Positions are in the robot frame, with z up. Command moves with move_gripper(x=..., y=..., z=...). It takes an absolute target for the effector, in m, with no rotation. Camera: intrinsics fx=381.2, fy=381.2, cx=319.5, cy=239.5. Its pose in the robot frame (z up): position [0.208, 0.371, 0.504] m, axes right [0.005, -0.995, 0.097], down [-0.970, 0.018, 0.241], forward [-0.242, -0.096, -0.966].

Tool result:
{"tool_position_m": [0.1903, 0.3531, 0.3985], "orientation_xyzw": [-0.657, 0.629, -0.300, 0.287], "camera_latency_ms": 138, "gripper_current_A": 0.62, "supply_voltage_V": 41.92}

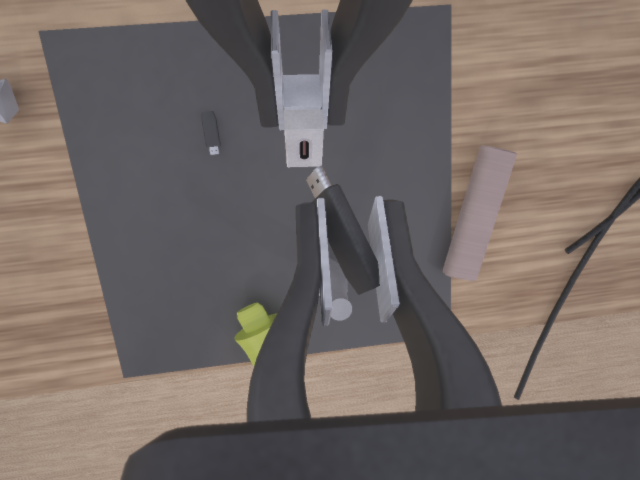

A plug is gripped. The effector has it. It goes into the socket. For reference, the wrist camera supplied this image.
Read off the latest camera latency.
138 ms

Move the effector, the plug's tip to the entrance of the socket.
move_gripper(x=0.1965, y=0.3552, z=0.3894)
